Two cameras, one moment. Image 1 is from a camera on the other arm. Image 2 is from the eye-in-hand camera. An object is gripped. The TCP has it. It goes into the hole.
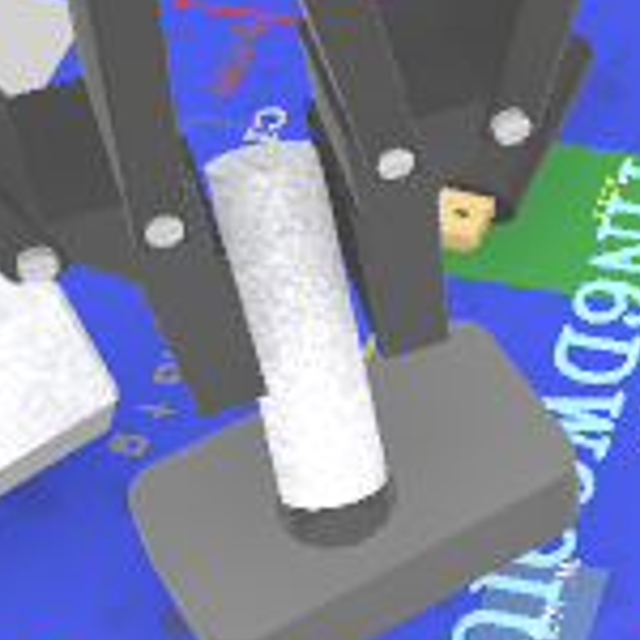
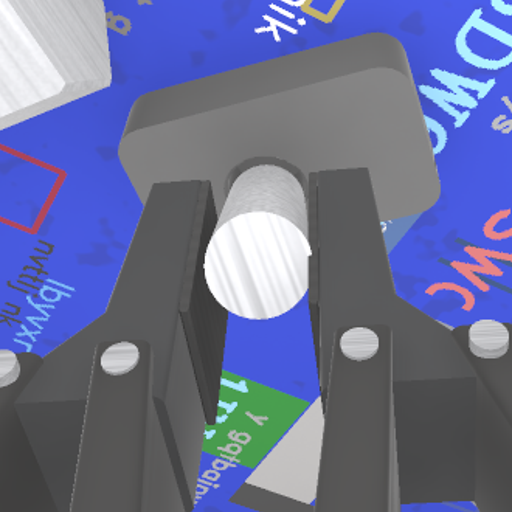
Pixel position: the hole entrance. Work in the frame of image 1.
[337, 500]
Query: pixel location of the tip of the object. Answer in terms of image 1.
[334, 484]
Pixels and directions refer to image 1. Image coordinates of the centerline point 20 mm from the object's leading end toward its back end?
[305, 355]
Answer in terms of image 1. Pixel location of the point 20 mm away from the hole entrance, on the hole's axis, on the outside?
[313, 415]
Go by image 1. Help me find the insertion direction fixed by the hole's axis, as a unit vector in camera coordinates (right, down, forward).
[0.01, 0.62, 0.78]
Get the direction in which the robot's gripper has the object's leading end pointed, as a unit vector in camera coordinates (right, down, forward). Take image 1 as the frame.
[0.12, 0.92, 0.38]
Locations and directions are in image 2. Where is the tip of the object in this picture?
[266, 202]
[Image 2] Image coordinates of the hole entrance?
[266, 190]
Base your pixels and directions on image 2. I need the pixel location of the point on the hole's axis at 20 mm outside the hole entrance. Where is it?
[261, 259]
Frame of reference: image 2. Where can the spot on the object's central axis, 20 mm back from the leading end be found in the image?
[263, 223]
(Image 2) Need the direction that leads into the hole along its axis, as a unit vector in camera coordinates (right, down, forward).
[0.01, -0.52, 0.85]
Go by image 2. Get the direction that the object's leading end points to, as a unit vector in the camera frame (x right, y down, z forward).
[-0.01, -0.04, 1.00]
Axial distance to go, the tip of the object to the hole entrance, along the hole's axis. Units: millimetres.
4 mm
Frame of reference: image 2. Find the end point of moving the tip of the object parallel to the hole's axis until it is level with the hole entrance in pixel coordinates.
[267, 190]
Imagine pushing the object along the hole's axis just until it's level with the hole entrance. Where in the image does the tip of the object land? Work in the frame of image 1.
[338, 500]
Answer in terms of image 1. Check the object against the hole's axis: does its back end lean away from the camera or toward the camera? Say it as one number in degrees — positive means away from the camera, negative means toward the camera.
29
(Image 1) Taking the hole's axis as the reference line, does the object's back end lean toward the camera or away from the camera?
away
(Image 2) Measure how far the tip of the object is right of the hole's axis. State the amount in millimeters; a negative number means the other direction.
0
